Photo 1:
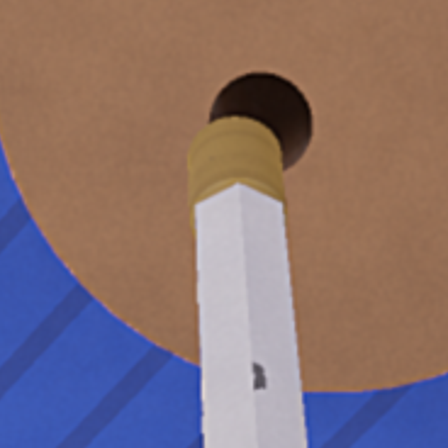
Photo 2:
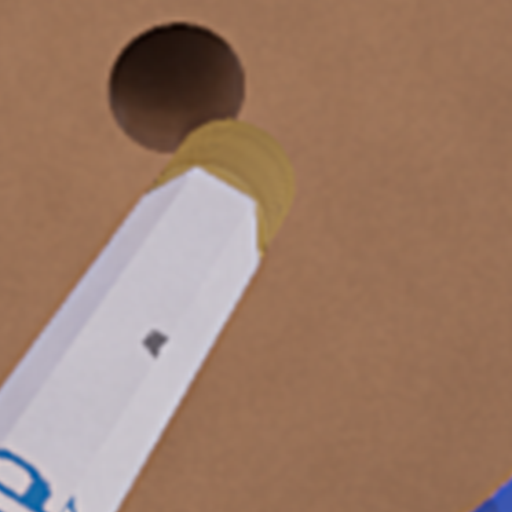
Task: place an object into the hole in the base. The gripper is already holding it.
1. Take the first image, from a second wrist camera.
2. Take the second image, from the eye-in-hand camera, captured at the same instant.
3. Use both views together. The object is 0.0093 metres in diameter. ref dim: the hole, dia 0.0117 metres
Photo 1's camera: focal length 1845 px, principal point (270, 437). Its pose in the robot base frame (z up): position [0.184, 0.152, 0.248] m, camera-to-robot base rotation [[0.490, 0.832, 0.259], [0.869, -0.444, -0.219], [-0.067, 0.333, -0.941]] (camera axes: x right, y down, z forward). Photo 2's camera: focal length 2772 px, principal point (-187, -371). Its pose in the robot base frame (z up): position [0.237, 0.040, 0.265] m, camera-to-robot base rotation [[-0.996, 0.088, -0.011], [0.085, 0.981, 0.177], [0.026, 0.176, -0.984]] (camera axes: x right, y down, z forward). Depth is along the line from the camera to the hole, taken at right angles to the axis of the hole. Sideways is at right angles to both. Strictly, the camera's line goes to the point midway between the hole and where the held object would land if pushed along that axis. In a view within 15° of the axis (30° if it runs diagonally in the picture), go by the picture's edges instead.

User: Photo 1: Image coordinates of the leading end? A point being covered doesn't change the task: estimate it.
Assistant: (234, 152)
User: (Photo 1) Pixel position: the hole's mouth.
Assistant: (260, 124)
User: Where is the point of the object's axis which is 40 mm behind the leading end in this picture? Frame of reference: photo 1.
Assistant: (251, 405)
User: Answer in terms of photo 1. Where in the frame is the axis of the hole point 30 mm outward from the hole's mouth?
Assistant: (238, 178)
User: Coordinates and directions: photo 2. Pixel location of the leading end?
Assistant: (236, 174)
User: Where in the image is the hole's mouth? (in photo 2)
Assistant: (176, 88)
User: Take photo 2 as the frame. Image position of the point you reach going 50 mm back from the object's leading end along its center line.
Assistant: (68, 431)
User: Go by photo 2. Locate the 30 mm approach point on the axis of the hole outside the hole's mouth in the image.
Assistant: (240, 227)
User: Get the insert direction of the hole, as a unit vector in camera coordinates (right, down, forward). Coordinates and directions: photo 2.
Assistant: [-0.03, -0.18, 0.98]
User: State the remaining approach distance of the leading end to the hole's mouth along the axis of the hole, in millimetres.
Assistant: 21.4 mm
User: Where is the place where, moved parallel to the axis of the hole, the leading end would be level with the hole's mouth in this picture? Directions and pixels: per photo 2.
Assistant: (191, 80)
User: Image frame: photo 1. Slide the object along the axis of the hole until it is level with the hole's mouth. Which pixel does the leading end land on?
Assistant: (250, 116)
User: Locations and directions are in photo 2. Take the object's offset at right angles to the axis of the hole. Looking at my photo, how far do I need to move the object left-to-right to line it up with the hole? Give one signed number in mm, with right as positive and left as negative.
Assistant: -1.4 mm
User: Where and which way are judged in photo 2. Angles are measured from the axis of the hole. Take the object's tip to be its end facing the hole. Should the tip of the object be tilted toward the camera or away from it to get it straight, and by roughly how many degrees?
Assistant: Toward the camera, 12°
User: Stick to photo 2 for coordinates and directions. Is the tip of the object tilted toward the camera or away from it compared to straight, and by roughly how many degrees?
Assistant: Away from the camera, 12°
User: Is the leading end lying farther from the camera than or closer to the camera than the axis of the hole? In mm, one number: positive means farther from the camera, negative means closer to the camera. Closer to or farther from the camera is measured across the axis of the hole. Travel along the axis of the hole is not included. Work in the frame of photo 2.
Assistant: -0.1
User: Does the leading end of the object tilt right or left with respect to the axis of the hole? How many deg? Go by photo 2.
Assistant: right, 18°
